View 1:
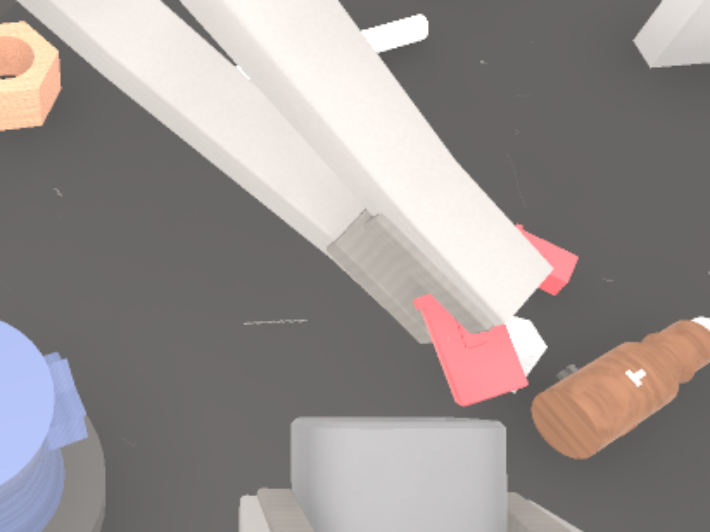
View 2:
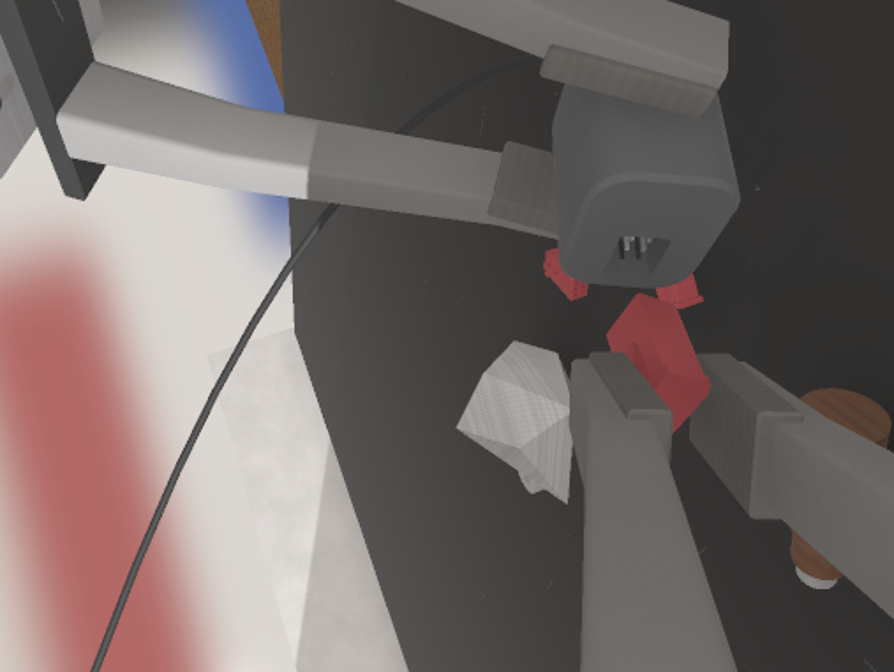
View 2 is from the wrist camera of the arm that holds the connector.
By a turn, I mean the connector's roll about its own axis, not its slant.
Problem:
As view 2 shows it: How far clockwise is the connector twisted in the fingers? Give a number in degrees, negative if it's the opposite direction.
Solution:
22.2
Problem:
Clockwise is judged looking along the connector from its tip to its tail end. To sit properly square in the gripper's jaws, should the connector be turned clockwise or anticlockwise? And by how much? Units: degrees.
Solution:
clockwise, 22.2°
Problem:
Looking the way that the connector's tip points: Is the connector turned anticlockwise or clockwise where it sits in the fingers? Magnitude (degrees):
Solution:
clockwise, 22.2°
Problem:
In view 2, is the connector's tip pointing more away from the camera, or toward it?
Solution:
away
